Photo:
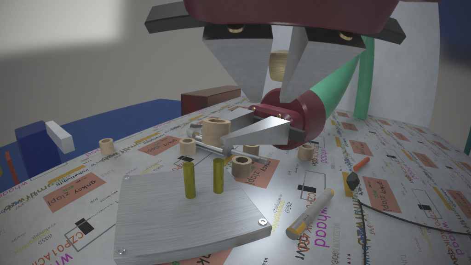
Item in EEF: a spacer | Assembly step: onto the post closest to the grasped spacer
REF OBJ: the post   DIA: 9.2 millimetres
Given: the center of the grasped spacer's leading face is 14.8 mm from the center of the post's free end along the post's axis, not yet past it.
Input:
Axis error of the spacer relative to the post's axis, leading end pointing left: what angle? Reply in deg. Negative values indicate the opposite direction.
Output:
3.2
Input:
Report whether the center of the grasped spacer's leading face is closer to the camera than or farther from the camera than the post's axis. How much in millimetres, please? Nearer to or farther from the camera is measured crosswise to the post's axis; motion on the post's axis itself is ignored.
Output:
farther, 4.3 mm
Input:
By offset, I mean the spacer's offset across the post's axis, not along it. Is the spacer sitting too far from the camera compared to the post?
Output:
Yes
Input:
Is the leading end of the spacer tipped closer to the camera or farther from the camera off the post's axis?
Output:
closer
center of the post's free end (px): (218, 160)
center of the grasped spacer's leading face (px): (215, 142)
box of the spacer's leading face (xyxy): [201, 138, 228, 146]
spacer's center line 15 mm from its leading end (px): (216, 124)
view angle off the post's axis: 62.9°
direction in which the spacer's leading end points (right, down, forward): [-0.09, 0.97, 0.22]
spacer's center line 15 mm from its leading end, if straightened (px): (215, 124)
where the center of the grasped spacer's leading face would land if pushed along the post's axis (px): (215, 158)
